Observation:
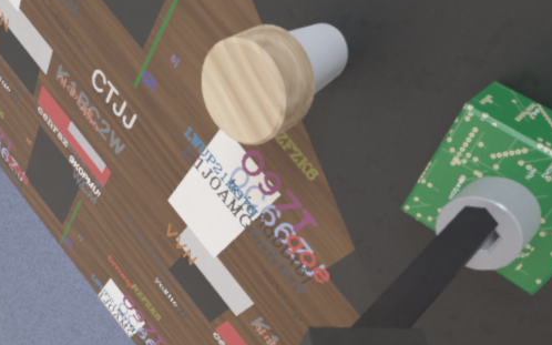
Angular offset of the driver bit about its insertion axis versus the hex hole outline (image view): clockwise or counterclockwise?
counterclockwise
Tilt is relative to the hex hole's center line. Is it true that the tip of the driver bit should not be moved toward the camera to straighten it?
Yes
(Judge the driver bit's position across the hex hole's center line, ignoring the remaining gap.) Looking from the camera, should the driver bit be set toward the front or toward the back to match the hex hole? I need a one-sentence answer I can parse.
It should be set toward the back.
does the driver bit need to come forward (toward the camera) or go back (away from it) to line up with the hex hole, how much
back, 7.1 mm
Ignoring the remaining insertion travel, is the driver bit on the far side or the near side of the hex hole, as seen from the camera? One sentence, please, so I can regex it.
It is on the near side.
